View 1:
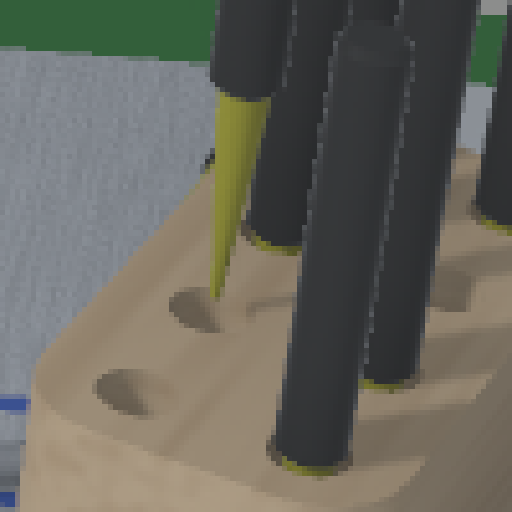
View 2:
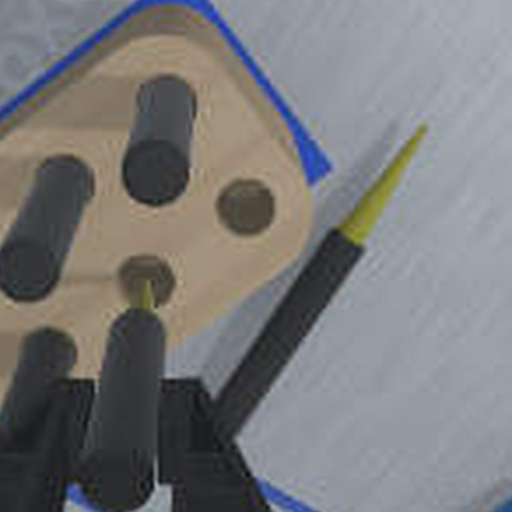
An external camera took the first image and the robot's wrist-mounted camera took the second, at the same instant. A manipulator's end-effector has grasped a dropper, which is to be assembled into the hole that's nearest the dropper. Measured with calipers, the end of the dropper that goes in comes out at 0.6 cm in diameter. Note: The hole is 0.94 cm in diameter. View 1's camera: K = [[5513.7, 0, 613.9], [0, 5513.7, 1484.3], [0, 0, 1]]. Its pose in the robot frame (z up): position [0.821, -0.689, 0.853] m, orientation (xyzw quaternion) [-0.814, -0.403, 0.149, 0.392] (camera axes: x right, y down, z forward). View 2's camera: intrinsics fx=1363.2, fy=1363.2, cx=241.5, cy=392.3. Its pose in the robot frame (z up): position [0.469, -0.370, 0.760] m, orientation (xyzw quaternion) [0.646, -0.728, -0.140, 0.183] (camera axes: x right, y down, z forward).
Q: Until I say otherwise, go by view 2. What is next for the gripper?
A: It's lined up and straight, so slide it straight in.
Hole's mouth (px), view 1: (211, 310)
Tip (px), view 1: (215, 296)
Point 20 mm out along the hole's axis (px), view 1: (234, 147)
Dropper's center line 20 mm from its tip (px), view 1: (238, 133)
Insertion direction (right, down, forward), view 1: [-0.17, 0.73, 0.67]
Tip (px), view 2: (145, 281)
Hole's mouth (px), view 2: (145, 282)
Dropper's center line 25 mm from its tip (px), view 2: (138, 333)
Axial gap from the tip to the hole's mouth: 2.2 mm
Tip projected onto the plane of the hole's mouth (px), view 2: (146, 278)
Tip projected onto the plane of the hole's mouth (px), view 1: (213, 314)
